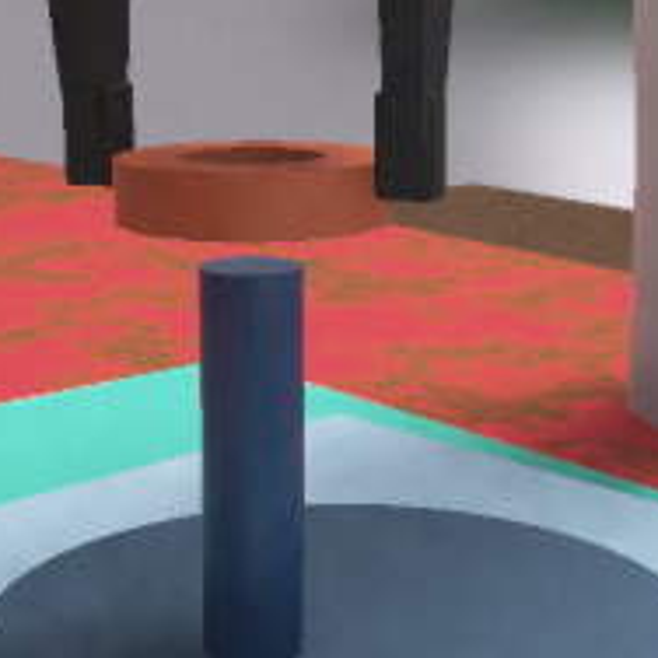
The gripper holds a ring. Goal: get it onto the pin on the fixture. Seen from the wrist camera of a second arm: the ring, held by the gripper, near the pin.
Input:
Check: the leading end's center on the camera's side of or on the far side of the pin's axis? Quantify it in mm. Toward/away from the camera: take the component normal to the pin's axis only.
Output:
Can't tell exactly from this view: somewhere between 4 mm to the camera's side and 8 mm to the far side. A closer look or another angle would help.
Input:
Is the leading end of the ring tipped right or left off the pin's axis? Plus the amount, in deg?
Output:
0°
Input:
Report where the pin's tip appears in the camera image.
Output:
(251, 265)
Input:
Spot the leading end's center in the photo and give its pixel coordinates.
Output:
(252, 219)
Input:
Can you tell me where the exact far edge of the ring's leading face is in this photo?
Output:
(252, 200)
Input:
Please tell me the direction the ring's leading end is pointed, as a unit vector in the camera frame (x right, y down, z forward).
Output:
[0.03, 0.96, 0.28]
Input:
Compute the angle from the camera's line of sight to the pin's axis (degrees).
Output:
79
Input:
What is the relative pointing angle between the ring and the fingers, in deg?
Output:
0
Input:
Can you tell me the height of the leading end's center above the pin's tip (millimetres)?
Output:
7
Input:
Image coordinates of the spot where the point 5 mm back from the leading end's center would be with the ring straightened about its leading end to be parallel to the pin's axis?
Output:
(252, 187)
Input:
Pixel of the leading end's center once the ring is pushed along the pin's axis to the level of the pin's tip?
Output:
(253, 264)
